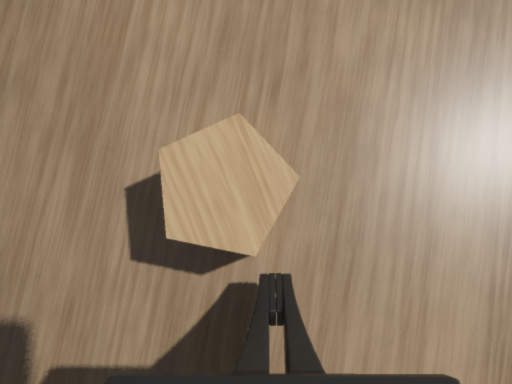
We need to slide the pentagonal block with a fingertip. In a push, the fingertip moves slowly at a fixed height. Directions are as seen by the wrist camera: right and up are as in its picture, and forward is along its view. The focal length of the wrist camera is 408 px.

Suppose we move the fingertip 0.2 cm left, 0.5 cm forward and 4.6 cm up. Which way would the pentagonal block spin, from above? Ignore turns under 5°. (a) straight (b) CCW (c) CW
b

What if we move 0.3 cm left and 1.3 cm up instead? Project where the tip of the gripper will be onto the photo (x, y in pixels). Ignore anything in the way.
(266, 247)

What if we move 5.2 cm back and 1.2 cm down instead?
(284, 366)

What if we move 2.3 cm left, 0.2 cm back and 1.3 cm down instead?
(216, 314)

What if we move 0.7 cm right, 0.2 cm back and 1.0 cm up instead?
(292, 256)

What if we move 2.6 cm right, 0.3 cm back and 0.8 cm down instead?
(341, 301)
